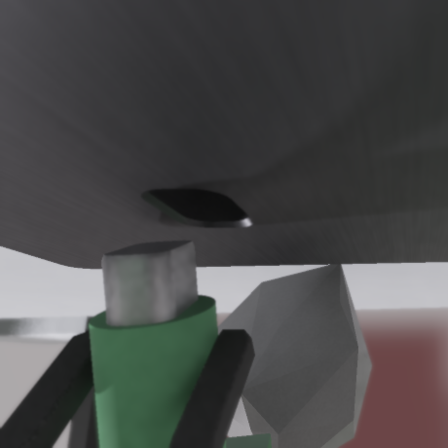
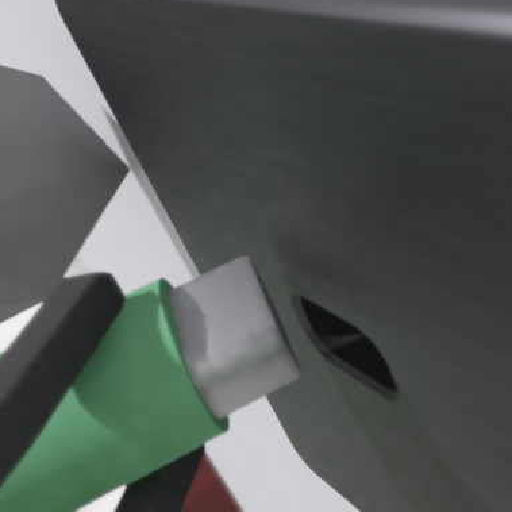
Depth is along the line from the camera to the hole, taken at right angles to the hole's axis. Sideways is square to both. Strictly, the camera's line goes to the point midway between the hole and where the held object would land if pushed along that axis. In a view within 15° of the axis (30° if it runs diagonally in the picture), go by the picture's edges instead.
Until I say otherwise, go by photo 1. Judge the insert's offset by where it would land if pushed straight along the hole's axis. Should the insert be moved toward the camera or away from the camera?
toward the camera

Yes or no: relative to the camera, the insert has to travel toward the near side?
Yes

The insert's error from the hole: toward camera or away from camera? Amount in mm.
Away from camera, 5.3 mm.

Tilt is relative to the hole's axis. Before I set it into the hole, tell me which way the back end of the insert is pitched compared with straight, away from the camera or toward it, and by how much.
Away from the camera by 19°

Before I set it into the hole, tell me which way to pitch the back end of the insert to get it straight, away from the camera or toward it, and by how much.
Toward the camera by 19°

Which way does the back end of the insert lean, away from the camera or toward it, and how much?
Away from the camera, 19 degrees.

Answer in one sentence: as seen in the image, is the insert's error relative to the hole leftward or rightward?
Its error is leftward.

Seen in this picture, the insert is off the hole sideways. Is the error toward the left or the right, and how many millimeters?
Toward the left, 5.8 mm

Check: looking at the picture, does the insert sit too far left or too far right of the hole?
Too far left

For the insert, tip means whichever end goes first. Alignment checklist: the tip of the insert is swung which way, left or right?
left

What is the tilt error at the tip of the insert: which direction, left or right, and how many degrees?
Left, 10°

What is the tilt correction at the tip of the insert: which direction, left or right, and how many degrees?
Right, 10°
